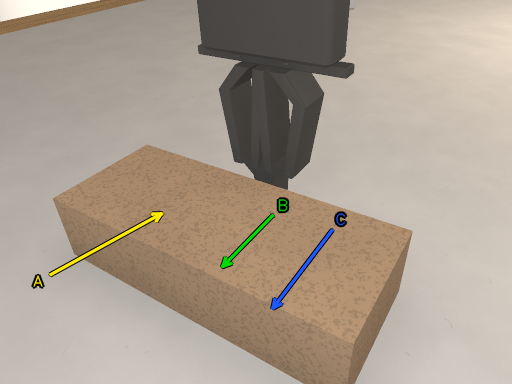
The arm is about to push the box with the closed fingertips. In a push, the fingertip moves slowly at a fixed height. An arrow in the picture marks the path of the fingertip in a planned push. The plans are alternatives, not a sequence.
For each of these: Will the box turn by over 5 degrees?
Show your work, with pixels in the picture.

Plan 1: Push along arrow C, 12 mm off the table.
Center of mass: (221, 244)
Path: (332, 230) to (273, 307)
Looking along the push, its line passes 50 mm left of the center of mass.
Pushing on the left turns it clockwise.
Answer: Yes.

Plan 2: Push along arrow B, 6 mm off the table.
Center of mass: (221, 244)
Path: (272, 215) to (222, 266)
The line of the push goes through the center of mass.
That leaves almost no lever to turn it.
Answer: No.
